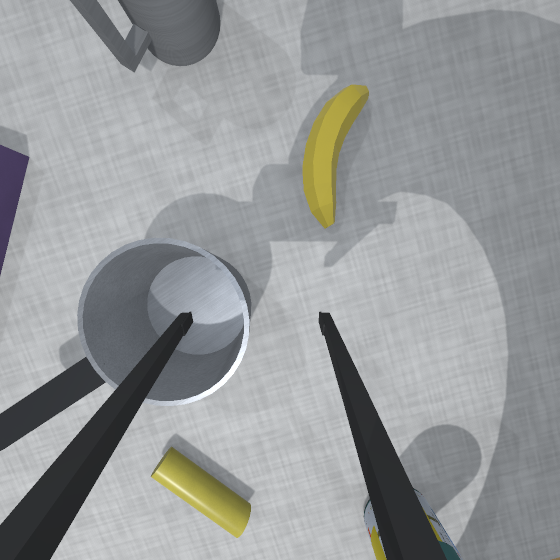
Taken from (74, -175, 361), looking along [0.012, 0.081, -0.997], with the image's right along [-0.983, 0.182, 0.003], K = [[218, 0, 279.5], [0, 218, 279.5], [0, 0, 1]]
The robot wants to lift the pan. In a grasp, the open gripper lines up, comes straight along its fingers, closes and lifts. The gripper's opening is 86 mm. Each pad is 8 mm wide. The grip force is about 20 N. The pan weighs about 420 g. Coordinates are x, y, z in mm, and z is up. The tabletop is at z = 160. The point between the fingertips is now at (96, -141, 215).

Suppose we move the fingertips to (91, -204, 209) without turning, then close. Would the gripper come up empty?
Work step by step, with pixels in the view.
Open fingertips: (183, 225) and (309, 224)
Their height above the table: 49 mm
Way in: clear.
Between the pads: nothing. They close 2 mm to the side of it.
Answer: Yes.

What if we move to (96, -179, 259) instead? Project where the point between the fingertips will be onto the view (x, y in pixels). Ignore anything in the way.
(229, 260)

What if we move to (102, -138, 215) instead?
(247, 322)

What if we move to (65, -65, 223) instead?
(321, 420)

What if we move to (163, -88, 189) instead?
(191, 385)
